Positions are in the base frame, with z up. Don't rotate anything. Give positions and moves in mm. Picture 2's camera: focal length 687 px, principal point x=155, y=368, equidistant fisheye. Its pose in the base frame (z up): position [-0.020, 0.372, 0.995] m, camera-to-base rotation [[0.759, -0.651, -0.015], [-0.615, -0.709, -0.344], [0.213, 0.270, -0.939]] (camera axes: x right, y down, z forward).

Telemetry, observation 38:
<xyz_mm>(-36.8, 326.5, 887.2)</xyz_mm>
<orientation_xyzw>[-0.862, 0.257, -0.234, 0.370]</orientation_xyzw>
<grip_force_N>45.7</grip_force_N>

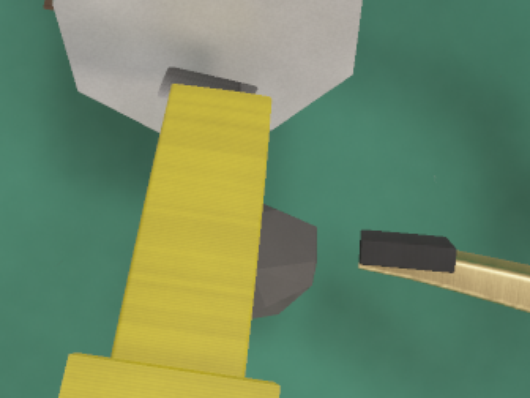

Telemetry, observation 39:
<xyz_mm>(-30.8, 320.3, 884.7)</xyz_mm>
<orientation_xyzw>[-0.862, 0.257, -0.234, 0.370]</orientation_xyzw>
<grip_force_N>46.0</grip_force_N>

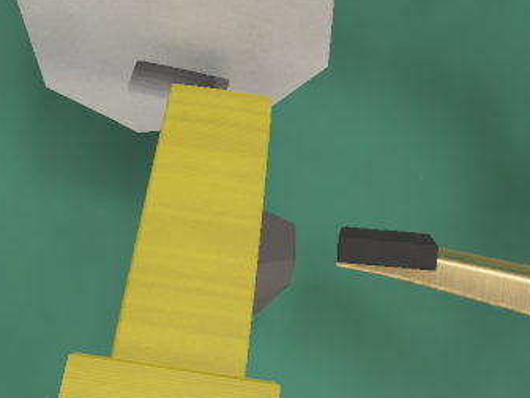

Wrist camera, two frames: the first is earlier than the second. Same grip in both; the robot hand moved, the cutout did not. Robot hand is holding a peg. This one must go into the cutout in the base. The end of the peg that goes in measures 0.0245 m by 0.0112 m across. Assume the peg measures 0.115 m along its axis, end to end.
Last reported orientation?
[-0.862, 0.257, -0.234, 0.370]
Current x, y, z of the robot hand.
(-30.8, 320.3, 884.7)
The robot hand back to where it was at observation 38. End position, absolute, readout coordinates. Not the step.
(-36.8, 326.5, 887.2)
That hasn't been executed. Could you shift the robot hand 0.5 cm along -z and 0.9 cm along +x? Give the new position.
(-21.8, 320.3, 879.7)
